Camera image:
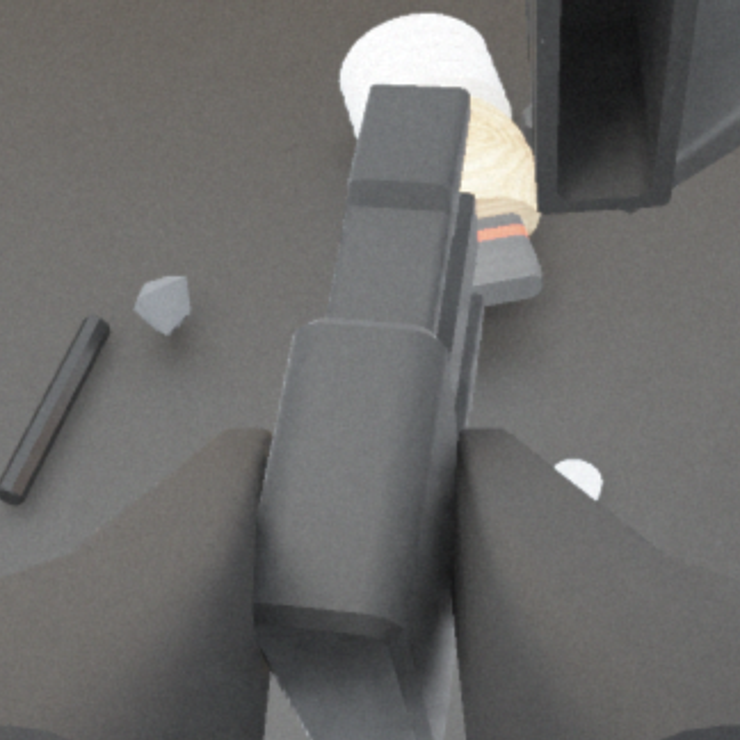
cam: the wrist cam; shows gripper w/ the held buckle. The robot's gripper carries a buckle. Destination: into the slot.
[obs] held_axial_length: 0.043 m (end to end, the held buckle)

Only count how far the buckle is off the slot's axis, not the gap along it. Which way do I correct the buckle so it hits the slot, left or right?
right
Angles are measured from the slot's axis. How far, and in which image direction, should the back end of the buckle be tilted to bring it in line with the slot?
9° to the right
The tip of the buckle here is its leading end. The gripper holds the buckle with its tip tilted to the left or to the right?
The tip is tilted to the right.
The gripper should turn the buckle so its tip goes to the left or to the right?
So the tip goes to the left.
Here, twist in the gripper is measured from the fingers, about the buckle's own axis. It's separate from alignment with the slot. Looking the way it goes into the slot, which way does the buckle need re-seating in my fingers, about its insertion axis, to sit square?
Clockwise
